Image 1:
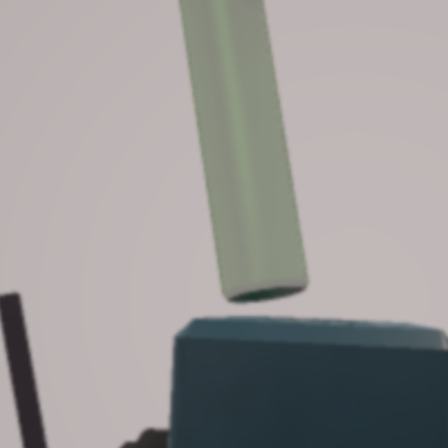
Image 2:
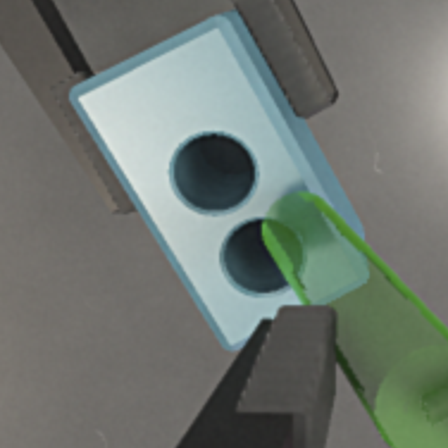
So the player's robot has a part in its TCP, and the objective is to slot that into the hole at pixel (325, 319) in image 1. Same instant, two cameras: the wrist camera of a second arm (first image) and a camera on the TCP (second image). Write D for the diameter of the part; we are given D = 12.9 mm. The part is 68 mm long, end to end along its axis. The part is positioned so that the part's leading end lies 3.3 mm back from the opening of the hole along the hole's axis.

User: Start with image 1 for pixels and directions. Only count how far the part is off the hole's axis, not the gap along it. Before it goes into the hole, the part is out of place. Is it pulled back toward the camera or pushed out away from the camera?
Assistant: Pulled back
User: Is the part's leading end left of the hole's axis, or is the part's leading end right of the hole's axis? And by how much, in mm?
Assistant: Left, 8.9 mm
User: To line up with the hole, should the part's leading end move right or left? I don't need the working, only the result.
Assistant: Right
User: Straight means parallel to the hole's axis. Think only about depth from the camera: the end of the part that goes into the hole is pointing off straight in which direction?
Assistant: Toward the camera
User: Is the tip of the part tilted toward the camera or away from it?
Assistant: toward
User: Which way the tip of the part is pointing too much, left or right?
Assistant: It points too much to the right.
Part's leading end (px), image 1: [266, 294]
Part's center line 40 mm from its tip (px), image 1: [227, 41]
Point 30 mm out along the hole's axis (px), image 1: [334, 122]
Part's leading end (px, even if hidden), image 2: [298, 225]
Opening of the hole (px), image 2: [263, 257]
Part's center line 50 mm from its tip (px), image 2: [382, 335]
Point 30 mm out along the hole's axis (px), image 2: [248, 320]
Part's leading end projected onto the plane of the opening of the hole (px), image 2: [298, 220]
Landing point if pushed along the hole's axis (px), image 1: [265, 317]
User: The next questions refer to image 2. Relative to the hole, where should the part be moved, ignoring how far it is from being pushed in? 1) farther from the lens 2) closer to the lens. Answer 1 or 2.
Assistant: 1
